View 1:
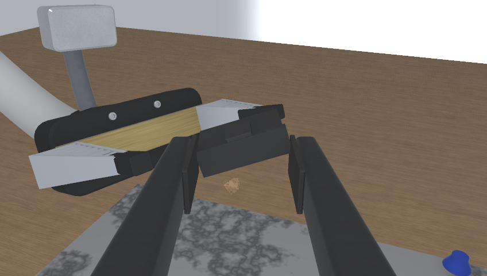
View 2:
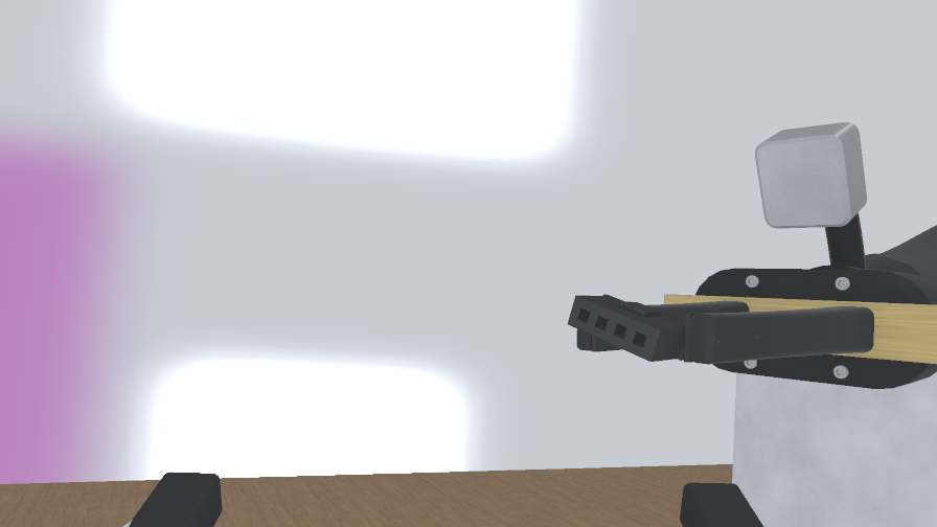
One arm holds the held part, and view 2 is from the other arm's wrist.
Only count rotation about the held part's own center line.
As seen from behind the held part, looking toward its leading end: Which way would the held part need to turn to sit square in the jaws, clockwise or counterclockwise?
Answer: Clockwise
